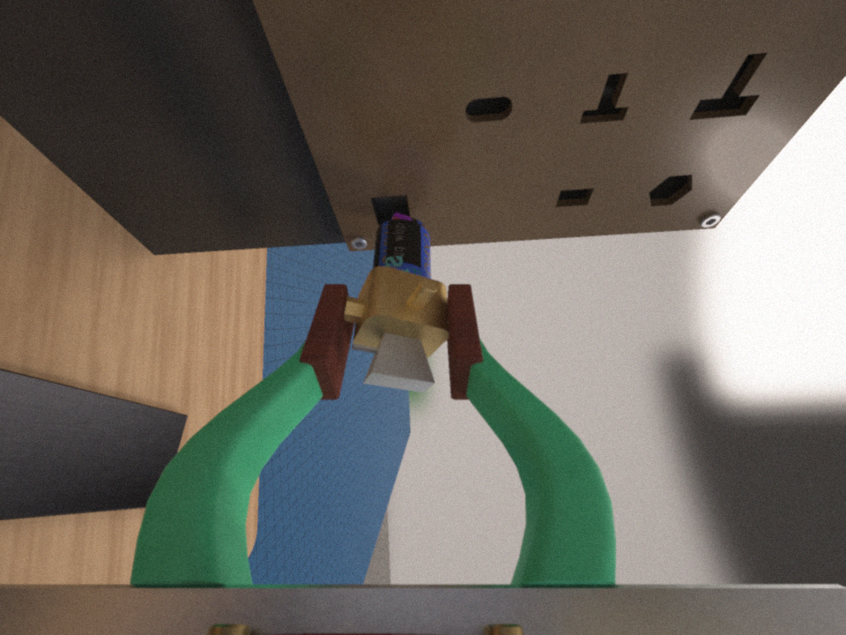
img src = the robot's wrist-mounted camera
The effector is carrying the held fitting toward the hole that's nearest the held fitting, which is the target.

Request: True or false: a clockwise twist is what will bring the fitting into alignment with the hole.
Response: False

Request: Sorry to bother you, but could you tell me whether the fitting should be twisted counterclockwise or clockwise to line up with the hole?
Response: Counterclockwise

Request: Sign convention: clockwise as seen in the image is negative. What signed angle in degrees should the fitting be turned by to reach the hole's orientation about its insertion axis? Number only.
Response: 29

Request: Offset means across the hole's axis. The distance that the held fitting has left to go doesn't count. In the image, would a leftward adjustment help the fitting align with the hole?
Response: Yes

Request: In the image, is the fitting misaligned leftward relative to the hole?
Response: No

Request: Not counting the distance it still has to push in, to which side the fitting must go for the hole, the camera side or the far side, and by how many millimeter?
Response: To the camera side, 1.1 mm.

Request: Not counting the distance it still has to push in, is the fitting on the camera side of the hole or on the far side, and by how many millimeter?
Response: On the far side, 1.1 mm.

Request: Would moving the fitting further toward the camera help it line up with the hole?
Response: Yes

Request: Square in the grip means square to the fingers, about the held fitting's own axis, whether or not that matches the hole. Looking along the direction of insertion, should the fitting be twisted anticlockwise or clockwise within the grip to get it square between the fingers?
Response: anticlockwise

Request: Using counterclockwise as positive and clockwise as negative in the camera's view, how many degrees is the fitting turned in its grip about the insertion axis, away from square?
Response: -24°

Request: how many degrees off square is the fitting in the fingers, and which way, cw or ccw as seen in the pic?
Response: 24° cw
